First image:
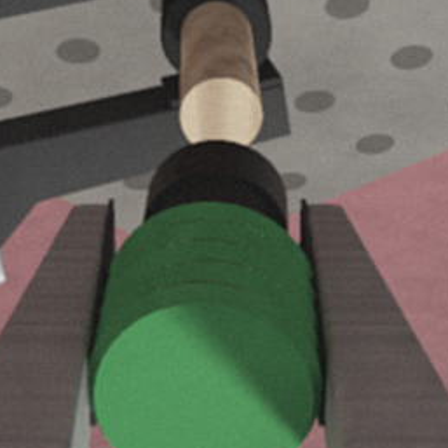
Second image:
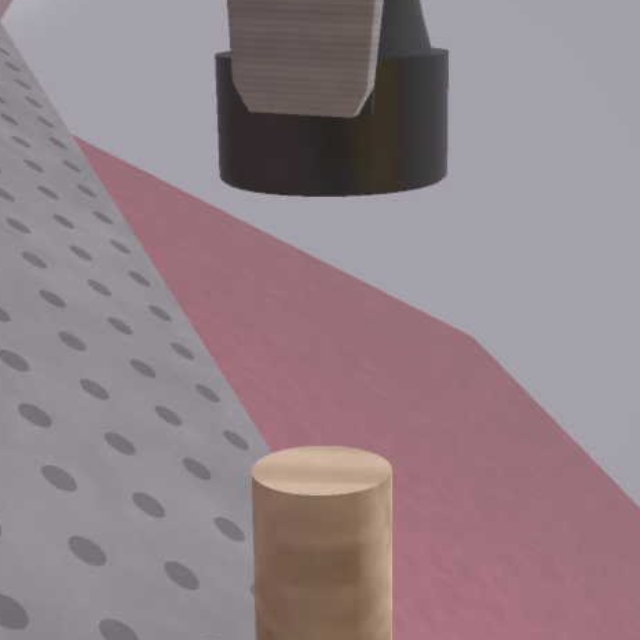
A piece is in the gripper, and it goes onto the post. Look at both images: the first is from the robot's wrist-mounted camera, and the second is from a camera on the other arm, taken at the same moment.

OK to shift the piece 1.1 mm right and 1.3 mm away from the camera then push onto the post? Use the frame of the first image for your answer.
No. That move goes the wrong way. Tilt the piece's rear end 3 degrees right, pivoting on its leading end. Move the piece 1.1 mm right and 1.3 mm towards the camera. Then guide it straight on.
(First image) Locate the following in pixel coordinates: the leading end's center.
[217, 202]
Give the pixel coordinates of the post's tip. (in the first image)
[221, 116]
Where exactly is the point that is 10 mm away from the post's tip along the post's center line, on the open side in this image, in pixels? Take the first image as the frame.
[222, 145]
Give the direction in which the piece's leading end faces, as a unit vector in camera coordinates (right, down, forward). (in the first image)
[0.04, -0.31, 0.95]
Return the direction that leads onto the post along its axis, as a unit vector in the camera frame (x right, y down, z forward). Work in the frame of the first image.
[-0.01, -0.31, 0.95]
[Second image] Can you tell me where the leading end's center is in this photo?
[333, 176]
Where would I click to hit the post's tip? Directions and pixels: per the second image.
[321, 469]
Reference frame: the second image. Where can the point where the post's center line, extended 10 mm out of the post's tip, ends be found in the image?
[320, 352]
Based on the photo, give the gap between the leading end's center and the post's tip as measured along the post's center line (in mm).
24.3
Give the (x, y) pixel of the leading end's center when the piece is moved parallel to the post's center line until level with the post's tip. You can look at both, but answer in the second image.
[336, 474]
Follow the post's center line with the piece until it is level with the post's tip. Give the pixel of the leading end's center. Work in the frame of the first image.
[213, 125]
